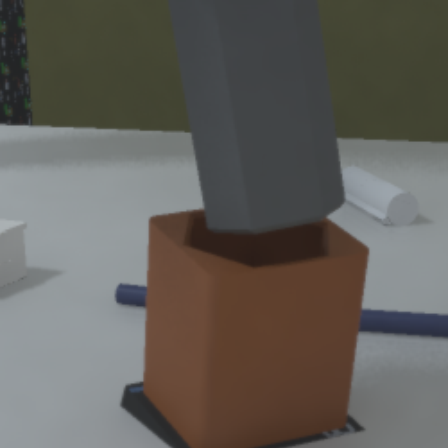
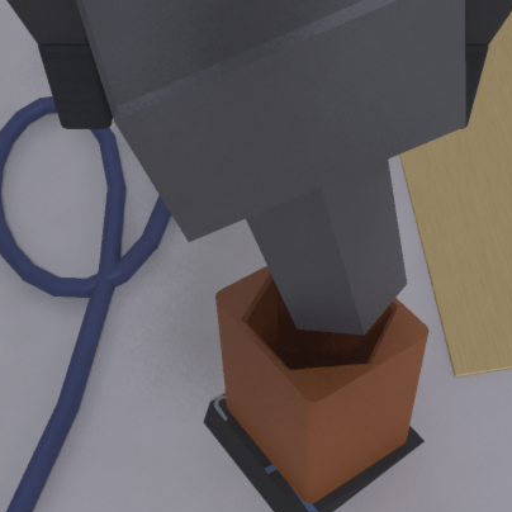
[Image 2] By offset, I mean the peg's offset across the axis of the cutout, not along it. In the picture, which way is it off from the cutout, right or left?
right
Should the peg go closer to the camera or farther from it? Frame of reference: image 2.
Closer
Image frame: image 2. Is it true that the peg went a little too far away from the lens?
Yes
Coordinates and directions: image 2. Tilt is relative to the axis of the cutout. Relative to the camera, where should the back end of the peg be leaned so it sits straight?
Away from the camera
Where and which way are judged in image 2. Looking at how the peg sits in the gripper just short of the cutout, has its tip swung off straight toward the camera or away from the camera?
Its tip has swung 16° away from the camera.
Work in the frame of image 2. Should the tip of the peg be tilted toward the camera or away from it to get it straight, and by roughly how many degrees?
Toward the camera, 16°
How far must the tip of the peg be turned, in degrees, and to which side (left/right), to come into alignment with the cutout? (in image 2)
10 degrees, left
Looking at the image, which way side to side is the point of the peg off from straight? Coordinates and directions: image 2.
Right
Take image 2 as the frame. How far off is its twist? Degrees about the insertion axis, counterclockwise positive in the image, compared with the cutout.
-18
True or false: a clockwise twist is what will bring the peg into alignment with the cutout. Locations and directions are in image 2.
False
